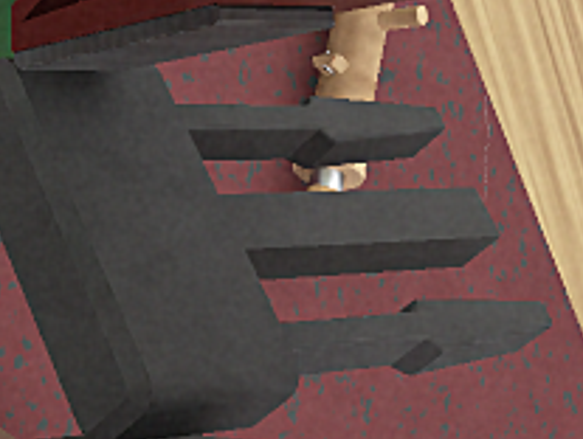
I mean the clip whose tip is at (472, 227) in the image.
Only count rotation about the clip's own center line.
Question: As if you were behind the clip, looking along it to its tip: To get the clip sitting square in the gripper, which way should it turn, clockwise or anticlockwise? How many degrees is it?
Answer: clockwise, 30.2°
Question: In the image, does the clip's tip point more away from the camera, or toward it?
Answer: away
